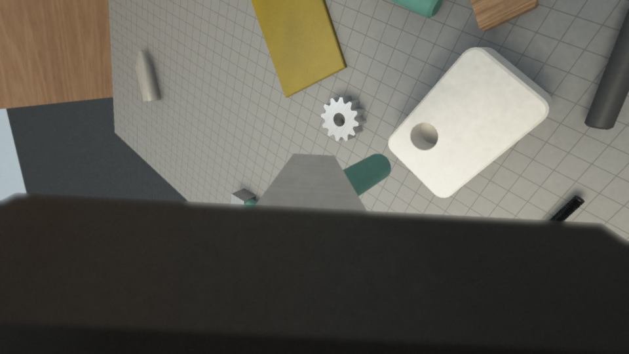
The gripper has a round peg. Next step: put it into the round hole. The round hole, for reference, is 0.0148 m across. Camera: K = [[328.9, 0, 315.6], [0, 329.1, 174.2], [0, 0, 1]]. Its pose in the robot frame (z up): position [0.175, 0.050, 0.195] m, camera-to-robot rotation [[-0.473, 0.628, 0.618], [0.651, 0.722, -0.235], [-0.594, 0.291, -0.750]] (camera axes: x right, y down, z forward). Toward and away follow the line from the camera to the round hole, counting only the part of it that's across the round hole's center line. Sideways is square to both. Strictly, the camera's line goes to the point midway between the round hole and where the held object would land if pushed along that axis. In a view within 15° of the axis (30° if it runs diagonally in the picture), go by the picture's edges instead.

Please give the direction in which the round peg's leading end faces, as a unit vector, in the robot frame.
[0.02, 0.00, -1.00]
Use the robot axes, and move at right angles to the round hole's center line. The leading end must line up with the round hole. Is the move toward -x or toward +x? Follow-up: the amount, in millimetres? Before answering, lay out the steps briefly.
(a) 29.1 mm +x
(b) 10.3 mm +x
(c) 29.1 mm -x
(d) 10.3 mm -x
Move toward the bottom of the picture ≈ -1.3 mm, along [0.25, 0.97, 0.00]
Move away from the viewer ≈ -10.3 mm, along [0.97, -0.25, 0.00]
x: -1.3 × 0.25 + -10.3 × 0.97 = -10.3 mm
Answer: d
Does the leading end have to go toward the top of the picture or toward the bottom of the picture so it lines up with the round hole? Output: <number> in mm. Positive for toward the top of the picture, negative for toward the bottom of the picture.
1.3
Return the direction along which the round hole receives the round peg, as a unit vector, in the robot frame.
[0.00, 0.00, -1.00]
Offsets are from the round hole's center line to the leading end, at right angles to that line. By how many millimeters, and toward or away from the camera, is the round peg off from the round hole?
10.3 mm away from the camera.
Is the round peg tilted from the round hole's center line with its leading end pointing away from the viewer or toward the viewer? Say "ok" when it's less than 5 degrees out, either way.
ok
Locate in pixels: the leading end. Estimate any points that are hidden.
x=380, y=165
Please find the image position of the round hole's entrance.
x=423, y=136
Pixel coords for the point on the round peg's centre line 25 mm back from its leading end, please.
x=353, y=181
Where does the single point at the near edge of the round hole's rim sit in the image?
x=435, y=129
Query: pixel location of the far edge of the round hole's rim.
x=412, y=143
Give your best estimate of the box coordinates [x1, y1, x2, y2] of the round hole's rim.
[410, 122, 437, 150]
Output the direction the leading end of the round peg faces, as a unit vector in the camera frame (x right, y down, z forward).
[0.58, -0.28, 0.76]
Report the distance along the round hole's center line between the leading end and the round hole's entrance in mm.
35.8 mm
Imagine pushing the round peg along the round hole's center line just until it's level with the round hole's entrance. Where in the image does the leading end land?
x=409, y=148
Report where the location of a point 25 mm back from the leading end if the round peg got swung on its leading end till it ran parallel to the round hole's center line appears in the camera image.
x=352, y=182
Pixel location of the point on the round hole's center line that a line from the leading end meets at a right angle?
x=395, y=152
